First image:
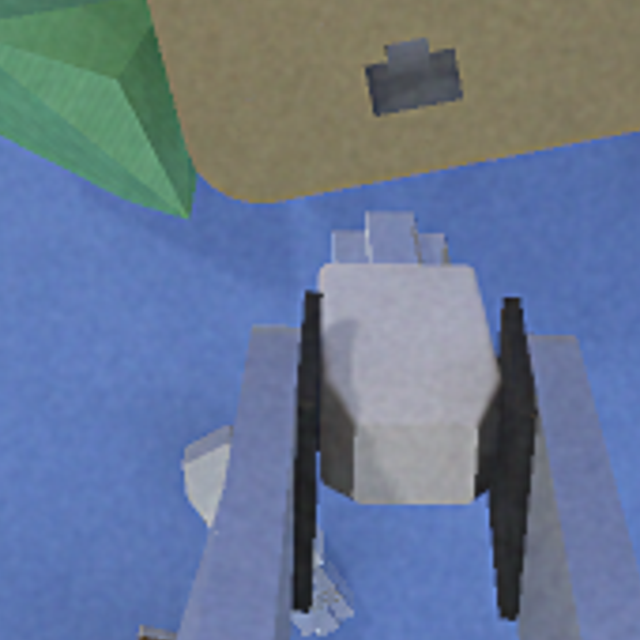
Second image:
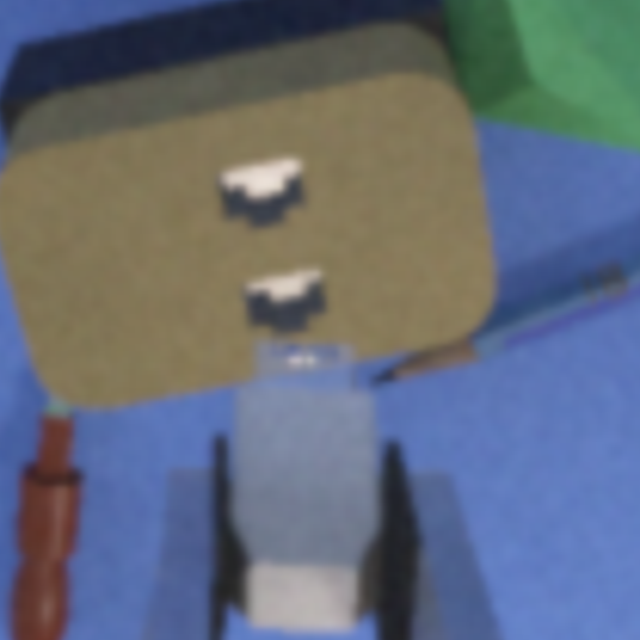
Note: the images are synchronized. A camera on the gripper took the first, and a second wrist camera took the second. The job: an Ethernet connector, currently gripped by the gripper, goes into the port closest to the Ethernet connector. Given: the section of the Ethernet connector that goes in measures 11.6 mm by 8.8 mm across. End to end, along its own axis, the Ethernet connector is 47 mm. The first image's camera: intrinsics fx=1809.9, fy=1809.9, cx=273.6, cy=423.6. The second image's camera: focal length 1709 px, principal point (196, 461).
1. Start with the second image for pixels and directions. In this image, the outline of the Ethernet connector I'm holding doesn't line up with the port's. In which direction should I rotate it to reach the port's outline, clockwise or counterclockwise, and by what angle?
Counterclockwise, 13°.
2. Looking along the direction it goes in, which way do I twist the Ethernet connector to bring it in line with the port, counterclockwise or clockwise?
Twist it 13° counterclockwise.
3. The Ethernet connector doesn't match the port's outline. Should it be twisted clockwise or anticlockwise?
anticlockwise
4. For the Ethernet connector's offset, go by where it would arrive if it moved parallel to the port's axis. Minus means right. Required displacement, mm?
4.1 mm
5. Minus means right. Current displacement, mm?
-4.1 mm
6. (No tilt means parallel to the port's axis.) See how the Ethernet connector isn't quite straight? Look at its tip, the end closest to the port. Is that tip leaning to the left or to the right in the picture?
Right
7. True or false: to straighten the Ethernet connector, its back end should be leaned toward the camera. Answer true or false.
true
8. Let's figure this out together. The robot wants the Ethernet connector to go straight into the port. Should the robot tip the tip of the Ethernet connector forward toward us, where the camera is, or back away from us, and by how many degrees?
Back away from us, 3 degrees.
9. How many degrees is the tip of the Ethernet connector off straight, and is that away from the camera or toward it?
3°, toward the camera
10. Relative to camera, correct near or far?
Near
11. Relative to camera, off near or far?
Far
